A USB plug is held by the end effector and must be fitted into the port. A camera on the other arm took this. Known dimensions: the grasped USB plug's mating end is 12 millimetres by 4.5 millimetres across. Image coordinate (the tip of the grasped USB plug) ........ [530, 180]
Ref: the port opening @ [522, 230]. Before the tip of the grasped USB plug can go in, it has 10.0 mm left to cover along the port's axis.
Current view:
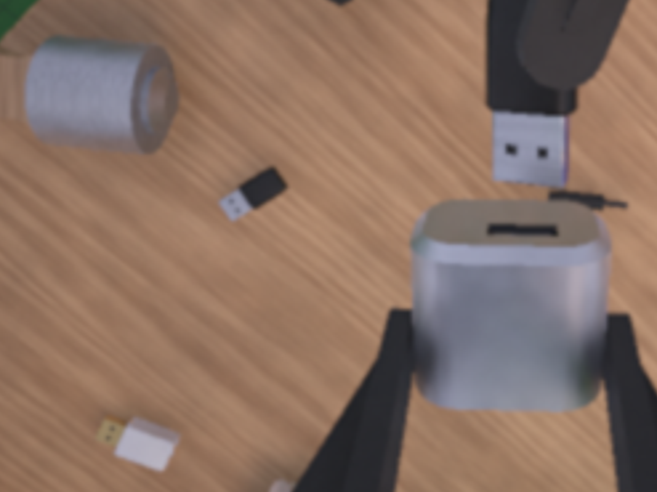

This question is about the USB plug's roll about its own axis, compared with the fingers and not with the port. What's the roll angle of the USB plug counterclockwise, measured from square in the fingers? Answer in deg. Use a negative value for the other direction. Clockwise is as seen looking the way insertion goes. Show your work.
Across its leading end, its midline runs from [496, 176] to [565, 184]
Square in the fingers, that would run from [494, 182] to [565, 178]
So it's rolled about 30° clockwise
=> -30
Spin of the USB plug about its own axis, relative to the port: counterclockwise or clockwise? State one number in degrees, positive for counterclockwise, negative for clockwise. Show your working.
Across its leading end, its midline runs from [496, 176] to [565, 184]
Matched to the port, that would run from [494, 180] to [566, 180]
So it's rolled about 18° clockwise
=> -18
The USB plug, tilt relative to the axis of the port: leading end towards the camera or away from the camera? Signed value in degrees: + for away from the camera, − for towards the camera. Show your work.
If it were straight, the USB plug would be seen about 68° from end-on
It's seen about 71° from end-on
Its back end leans 71 - 68 = 3° away from the camera, so its leading end points towards the camera
=> -3
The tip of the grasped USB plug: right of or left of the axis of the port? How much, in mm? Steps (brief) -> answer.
Leading end at [530, 180], port at [522, 230]
Gap along the axis ≈ 10.0 mm
Pushed straight in, it lands at [528, 234]
Its miss has a component of 6.5 px right
Scale that way ≈ 5.79 px/mm
Offset = 6.5 / 5.79 = 1.1 mm
=> 1.1 mm right
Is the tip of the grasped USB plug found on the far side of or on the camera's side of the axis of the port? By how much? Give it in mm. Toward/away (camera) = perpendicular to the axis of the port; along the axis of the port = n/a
1.6 mm to the camera's side
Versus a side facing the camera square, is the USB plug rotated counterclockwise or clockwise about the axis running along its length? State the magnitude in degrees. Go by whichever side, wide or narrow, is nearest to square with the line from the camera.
17° clockwise
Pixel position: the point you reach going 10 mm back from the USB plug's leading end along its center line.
[531, 122]
